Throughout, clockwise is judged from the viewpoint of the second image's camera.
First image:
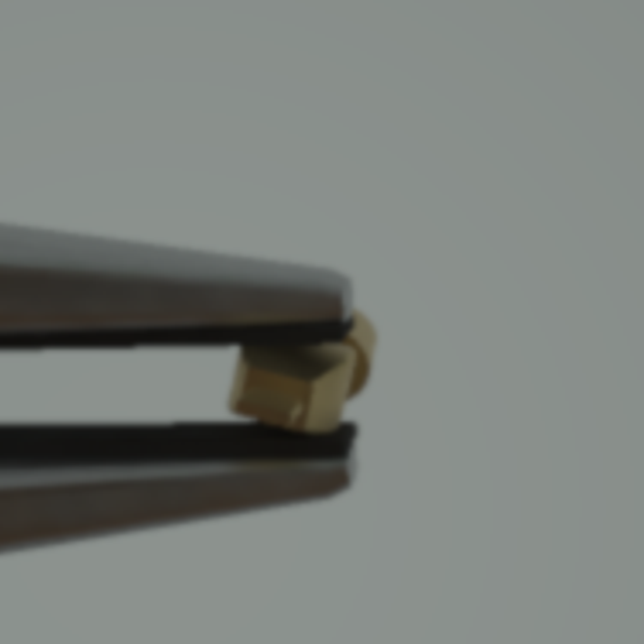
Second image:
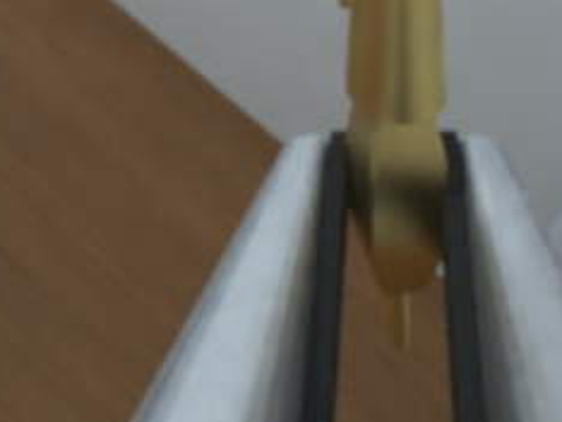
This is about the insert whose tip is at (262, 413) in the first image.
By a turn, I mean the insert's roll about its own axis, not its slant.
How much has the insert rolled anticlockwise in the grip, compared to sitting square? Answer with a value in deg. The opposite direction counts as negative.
15
